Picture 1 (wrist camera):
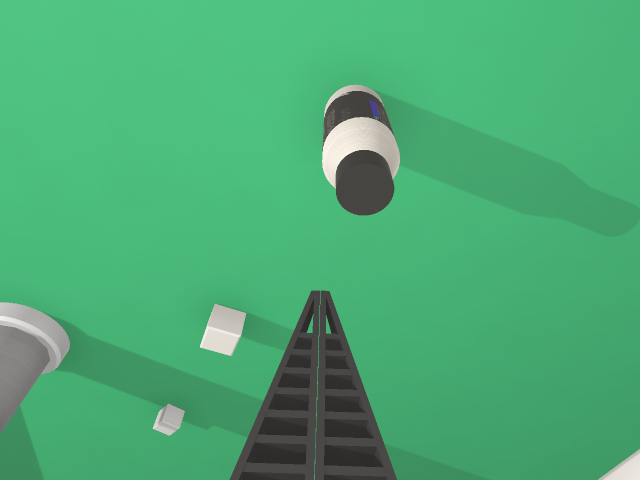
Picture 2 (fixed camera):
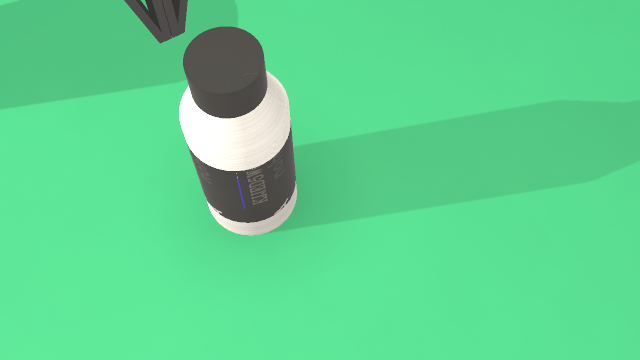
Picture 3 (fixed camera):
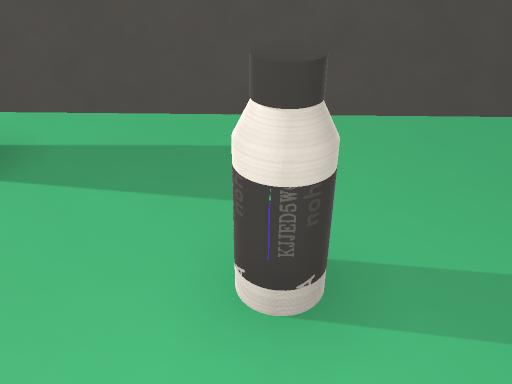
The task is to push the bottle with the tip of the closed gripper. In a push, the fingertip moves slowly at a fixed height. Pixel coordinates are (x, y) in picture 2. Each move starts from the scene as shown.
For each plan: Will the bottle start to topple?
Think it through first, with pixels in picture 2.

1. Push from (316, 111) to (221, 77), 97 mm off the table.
Center of mass: (241, 144)
The push is 97 mm up, and the edge of the base is 21 mm past the center of mass.
Tipping takes table friction over about 0.2, and most tables have more.
Answer: Yes

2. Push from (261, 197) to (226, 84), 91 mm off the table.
Center of mass: (241, 144)
The push is 91 mm up, and the edge of the base is 21 mm past the center of mass.
Tipping takes table friction over about 0.2, and most tables have more.
Answer: Yes
